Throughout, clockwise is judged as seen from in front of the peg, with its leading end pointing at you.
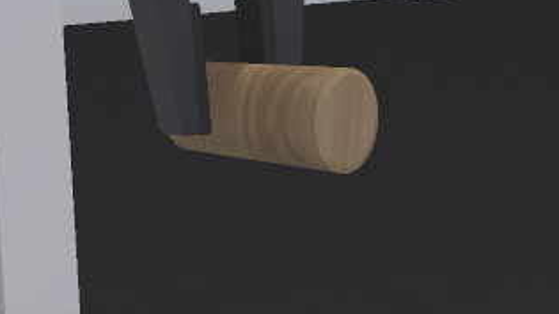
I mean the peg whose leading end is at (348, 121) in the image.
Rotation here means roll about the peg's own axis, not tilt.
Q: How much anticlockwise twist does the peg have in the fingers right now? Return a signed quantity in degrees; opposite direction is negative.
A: -10
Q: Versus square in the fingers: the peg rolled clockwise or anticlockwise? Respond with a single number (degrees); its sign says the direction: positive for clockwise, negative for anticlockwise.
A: 10
